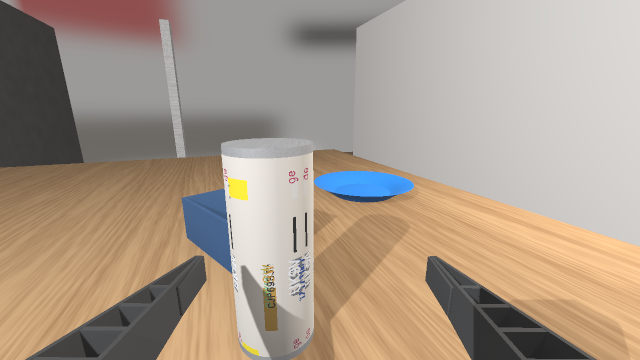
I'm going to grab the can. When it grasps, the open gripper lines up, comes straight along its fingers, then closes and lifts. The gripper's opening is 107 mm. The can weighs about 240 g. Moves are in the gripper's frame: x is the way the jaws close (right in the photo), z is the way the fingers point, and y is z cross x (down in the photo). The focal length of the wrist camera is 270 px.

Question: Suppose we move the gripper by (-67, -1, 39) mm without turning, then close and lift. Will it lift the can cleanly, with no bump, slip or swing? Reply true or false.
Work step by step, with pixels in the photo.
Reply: Open fingertips: (123, 231) and (295, 231)
Their height above the table: 79 mm
Way in: a finger hits the can at (293, 232).
Answer: false
